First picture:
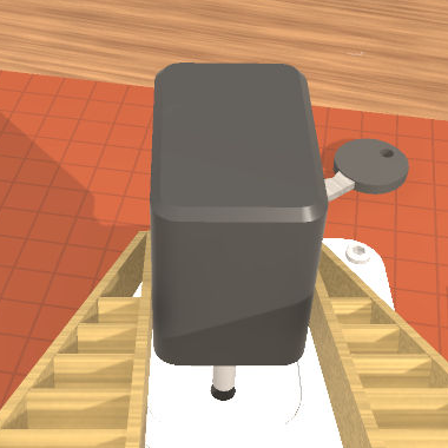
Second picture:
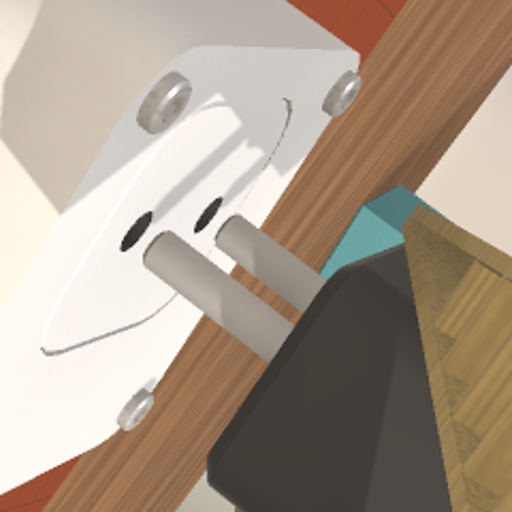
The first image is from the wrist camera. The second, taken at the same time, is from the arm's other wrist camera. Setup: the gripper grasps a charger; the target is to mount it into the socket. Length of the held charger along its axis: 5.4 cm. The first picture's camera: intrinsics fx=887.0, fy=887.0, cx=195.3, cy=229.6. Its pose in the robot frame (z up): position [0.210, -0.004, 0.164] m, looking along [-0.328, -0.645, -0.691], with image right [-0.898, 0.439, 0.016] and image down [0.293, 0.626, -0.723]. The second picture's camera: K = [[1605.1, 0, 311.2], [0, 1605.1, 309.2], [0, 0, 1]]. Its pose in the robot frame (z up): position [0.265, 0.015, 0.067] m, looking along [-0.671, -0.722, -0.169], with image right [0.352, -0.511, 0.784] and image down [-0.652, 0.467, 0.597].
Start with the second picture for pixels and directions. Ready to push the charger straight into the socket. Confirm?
Yes. It's lined up and straight, so push it straight in.
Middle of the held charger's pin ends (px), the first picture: (222, 344)
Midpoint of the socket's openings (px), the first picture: (221, 351)
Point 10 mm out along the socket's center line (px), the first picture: (223, 319)
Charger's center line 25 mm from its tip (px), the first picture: (227, 257)
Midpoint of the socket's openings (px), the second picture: (174, 222)
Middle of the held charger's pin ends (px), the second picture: (191, 236)
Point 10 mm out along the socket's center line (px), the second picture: (249, 280)
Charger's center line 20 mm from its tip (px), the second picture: (342, 352)
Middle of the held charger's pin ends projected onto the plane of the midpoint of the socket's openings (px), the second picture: (174, 223)
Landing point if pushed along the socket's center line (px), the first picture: (221, 351)
